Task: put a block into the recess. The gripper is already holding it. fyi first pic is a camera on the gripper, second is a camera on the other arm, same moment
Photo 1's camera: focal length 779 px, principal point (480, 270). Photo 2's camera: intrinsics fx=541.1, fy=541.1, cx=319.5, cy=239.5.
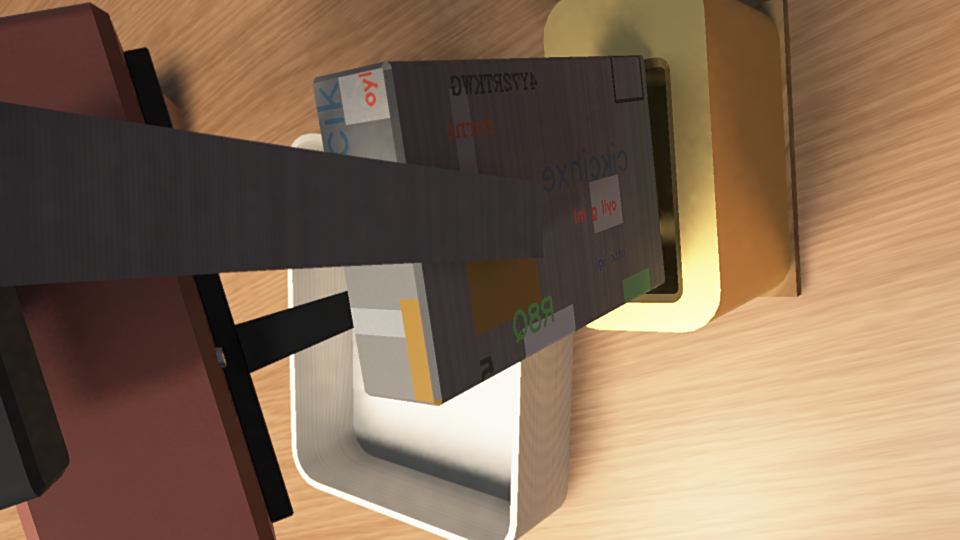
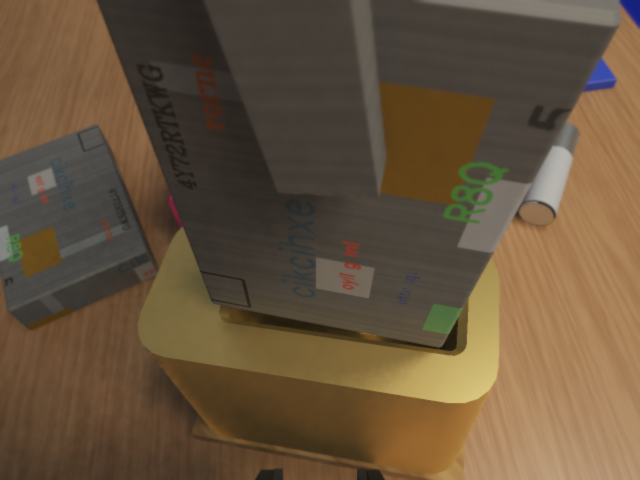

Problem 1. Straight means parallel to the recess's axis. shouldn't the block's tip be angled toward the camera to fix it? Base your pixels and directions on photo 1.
no
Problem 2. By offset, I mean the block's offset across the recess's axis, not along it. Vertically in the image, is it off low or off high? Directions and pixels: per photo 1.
High
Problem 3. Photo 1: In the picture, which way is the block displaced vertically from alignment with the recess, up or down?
Up
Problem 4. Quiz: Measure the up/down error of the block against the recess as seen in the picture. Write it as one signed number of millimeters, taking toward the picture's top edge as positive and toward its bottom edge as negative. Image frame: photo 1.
+3 mm
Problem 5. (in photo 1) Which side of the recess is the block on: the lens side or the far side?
the far side
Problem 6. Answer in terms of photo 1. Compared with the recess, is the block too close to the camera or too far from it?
Too far
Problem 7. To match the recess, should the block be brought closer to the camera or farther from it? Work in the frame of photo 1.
Closer
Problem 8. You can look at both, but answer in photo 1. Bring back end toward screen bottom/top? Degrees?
Toward screen top, 6°
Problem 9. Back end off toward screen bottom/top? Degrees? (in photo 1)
Toward screen bottom, 6°
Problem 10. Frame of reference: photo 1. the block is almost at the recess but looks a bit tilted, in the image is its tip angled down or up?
its tip is angled up.
